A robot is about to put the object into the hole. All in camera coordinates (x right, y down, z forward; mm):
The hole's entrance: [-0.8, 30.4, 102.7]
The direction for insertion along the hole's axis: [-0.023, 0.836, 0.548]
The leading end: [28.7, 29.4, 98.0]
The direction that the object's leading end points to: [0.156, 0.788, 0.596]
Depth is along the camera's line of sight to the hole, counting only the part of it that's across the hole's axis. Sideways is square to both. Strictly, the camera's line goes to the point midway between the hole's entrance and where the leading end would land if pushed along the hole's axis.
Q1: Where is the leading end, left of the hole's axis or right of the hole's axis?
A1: right
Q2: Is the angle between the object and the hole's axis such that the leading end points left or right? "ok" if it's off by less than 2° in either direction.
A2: right
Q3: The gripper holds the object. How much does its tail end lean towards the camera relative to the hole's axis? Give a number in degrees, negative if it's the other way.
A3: 6.1
